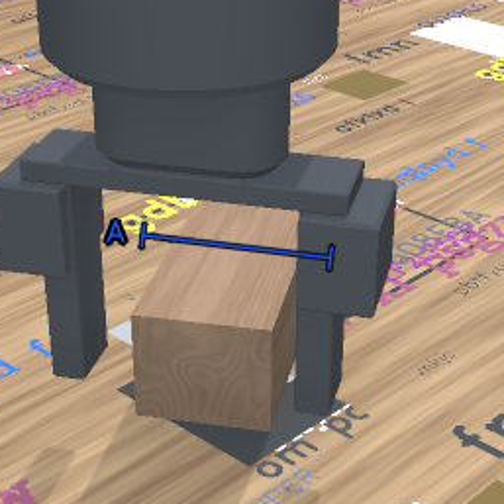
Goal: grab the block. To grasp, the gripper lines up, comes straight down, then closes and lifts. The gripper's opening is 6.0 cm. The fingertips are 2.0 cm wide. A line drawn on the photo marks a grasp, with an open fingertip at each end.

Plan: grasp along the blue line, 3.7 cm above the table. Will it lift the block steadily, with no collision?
No
